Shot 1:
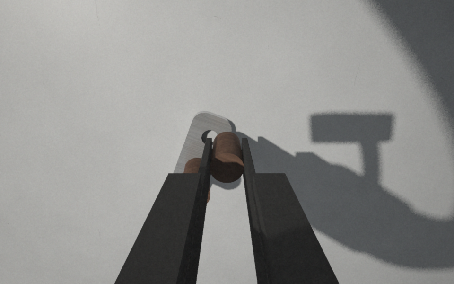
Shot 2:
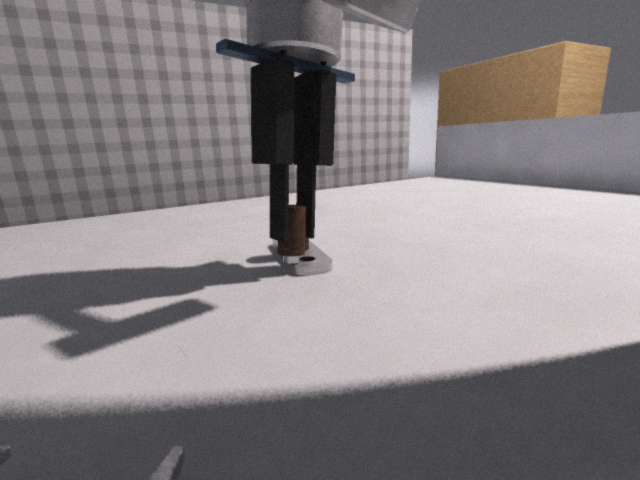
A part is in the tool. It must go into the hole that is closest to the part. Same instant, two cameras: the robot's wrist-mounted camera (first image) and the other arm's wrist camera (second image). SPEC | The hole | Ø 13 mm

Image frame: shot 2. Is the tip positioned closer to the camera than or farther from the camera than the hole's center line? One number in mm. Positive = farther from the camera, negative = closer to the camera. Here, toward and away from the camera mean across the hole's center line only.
-5.9
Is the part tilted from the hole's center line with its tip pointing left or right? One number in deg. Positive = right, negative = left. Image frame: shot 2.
-4.3
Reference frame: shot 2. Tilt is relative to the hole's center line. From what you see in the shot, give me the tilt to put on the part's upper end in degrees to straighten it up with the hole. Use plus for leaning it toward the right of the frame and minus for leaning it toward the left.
-4.3°
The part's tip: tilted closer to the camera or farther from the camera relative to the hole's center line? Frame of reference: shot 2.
closer
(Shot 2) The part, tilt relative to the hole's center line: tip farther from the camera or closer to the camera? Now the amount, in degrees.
3.5 degrees closer
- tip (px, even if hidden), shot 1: (226, 140)
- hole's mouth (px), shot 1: (209, 137)
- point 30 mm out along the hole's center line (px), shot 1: (210, 155)
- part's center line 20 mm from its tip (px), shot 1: (226, 151)
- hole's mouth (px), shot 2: (307, 258)
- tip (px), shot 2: (291, 261)
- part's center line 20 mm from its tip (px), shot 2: (291, 235)
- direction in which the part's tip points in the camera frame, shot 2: [-0.03, 0.98, 0.21]
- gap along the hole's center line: 0.7 mm
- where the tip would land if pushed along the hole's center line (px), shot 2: (291, 262)
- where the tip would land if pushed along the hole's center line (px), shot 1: (226, 140)
